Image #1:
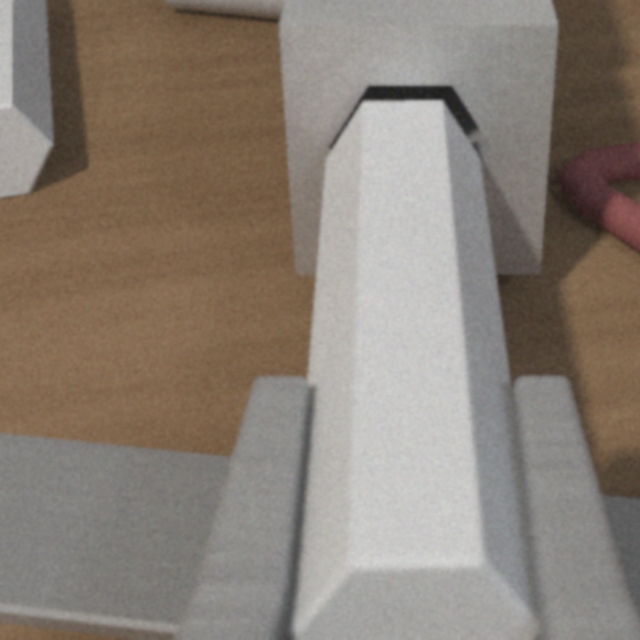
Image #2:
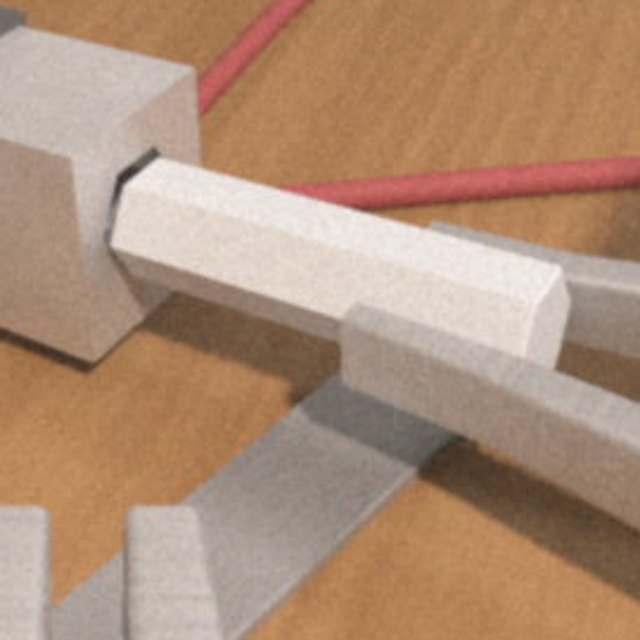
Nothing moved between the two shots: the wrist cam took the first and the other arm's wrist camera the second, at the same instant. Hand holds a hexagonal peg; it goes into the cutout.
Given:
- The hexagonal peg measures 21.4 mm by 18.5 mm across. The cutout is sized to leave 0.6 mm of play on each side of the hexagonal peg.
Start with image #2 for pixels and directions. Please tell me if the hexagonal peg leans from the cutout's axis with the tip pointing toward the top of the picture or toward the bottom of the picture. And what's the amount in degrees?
down, 1 deg

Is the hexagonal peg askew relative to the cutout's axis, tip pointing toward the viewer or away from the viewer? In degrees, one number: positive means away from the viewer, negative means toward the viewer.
-1

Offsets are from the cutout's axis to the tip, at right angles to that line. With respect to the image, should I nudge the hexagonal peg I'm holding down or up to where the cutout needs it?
up
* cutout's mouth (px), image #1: [410, 147]
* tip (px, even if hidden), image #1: [402, 156]
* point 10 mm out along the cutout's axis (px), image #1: [410, 187]
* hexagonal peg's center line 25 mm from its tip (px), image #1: [405, 269]
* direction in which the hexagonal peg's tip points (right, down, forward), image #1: [-0.02, -0.49, 0.87]
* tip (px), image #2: [142, 215]
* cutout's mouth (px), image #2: [140, 208]
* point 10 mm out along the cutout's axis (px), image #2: [187, 222]
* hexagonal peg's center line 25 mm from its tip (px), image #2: [266, 252]
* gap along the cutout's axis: 1.2 mm
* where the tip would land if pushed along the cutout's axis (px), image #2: [137, 214]
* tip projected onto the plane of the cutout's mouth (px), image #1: [402, 151]
